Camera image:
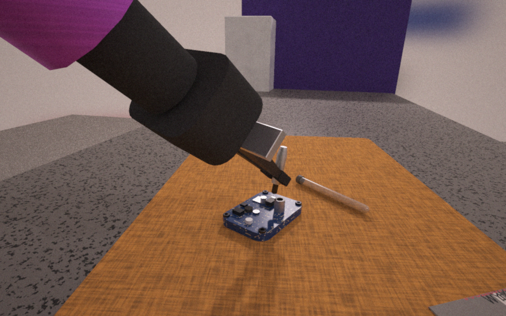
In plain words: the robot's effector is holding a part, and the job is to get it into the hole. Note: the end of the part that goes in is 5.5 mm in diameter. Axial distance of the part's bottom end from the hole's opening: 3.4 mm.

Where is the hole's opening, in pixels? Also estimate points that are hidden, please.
[279, 199]

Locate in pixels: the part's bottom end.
[273, 193]

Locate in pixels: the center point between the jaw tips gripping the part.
[279, 178]

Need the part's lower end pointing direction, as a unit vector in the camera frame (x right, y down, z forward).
[-0.17, 0.94, 0.28]

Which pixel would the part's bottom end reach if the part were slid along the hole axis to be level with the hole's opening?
[273, 196]

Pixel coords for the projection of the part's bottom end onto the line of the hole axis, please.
[280, 196]

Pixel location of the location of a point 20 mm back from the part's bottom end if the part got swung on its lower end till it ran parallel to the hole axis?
[274, 174]

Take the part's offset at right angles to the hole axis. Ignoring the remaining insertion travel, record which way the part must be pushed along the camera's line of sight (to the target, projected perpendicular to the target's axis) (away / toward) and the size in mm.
Toward, 5.3 mm

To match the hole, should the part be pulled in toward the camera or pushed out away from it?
Pulled in
